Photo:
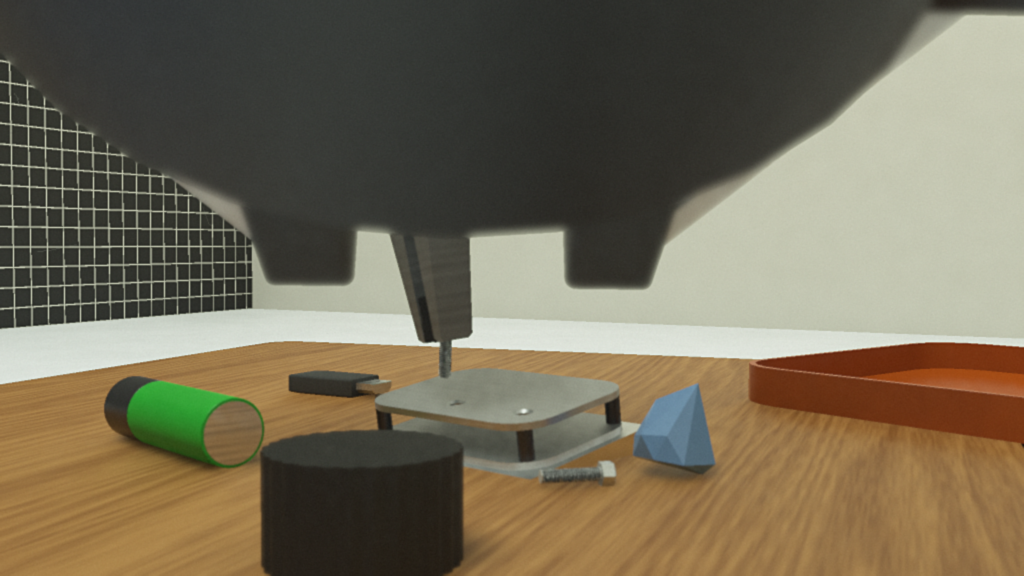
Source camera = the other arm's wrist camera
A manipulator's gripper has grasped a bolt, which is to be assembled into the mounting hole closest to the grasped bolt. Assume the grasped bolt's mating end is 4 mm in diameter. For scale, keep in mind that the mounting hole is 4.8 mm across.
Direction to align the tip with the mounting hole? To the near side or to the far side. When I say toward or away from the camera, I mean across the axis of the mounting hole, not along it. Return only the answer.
far side
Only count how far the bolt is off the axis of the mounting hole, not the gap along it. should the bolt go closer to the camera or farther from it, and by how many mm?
farther from the camera, 3.7 mm
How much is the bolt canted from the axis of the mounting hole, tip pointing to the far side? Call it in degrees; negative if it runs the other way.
20
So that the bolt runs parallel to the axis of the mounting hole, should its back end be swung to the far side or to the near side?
far side
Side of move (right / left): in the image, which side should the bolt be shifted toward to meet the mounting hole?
Right
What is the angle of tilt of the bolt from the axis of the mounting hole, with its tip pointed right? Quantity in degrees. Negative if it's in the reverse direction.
-6
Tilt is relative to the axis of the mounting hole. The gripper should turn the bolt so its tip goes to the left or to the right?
So the tip goes to the right.
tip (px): [444, 375]
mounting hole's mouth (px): [455, 402]
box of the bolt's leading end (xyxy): [438, 372, 451, 379]
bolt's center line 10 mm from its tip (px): [445, 348]
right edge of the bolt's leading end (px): [451, 375]
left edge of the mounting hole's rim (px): [448, 403]
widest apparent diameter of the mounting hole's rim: 15 px
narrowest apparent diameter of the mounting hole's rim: 4 px
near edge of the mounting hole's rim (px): [456, 404]
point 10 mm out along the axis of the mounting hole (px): [452, 371]
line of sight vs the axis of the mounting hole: 76 deg
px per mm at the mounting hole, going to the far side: 0.8
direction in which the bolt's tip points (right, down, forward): [-0.05, 0.88, 0.47]
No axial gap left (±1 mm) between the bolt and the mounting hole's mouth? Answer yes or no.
no
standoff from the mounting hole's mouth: 9.9 mm
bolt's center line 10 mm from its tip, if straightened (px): [441, 344]
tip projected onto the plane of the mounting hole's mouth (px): [447, 406]
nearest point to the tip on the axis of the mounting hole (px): [452, 372]
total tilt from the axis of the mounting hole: 21 deg
